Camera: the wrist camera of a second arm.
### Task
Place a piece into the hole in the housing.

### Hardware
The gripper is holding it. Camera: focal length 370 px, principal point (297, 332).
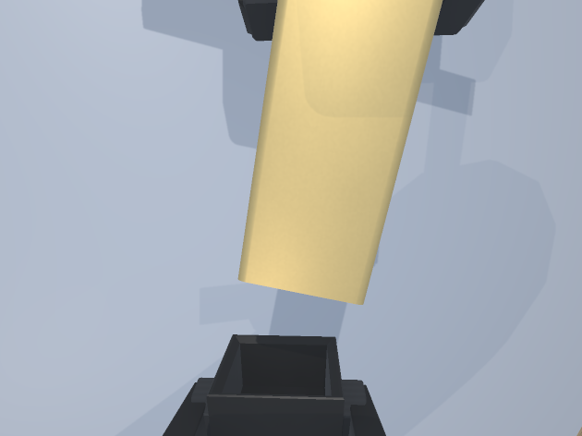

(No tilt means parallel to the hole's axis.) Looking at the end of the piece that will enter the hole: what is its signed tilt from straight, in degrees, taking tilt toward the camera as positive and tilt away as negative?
7°
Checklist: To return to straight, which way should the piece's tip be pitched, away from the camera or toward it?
The tip should be pitched 7° away from the camera.
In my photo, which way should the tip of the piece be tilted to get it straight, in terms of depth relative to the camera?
Away from the camera
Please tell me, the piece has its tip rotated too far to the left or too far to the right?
Too far to the left.
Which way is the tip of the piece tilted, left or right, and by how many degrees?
Left, 11 degrees
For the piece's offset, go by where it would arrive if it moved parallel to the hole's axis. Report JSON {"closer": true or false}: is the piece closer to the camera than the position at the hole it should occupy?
{"closer": true}
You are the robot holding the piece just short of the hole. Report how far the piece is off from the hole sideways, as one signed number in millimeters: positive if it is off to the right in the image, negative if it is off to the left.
+6.4 mm
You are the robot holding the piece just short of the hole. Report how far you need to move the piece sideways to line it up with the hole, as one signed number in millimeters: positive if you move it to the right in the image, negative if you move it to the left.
-6.4 mm
